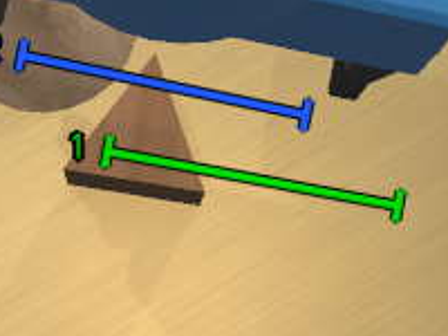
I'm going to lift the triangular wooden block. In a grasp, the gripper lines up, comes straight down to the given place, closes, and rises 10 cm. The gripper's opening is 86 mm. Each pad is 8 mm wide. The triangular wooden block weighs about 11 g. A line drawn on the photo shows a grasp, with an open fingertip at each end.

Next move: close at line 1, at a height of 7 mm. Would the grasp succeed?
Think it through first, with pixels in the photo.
Open fingertips: (107, 151) and (398, 205)
Way in: a finger hits the triangular wooden block at (77, 150).
Answer: No.
